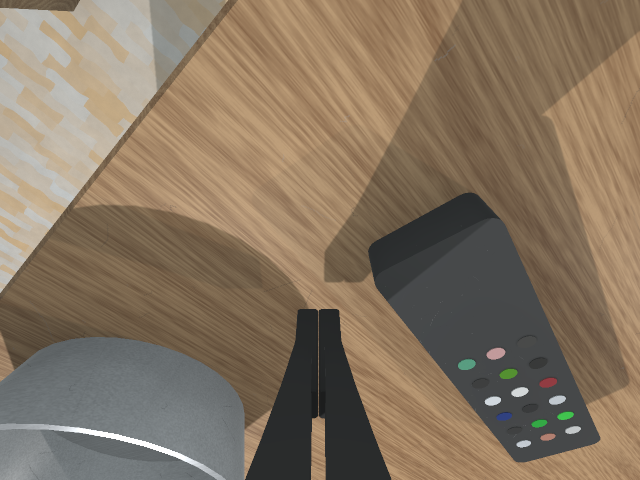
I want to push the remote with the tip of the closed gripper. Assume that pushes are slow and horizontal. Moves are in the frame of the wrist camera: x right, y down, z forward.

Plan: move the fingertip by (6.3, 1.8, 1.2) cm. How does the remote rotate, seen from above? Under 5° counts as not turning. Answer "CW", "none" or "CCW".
CW
